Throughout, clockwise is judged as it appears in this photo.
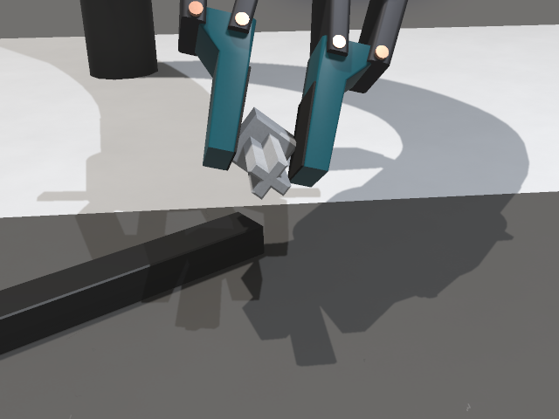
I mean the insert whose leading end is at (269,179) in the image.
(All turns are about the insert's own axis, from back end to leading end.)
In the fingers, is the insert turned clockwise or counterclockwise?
clockwise

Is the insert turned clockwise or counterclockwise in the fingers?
clockwise
